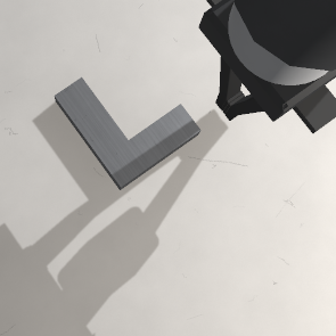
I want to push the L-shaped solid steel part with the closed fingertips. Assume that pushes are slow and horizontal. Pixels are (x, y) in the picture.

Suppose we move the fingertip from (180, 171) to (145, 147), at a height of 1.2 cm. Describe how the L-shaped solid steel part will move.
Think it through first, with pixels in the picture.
In the picture, it goes mostly left.
The center of mass is at (123, 135).
The push's line passes through the center of mass.
Pushing left, through the center of mass, slides it with almost no turn.
Answer: It slides along with almost no turn.
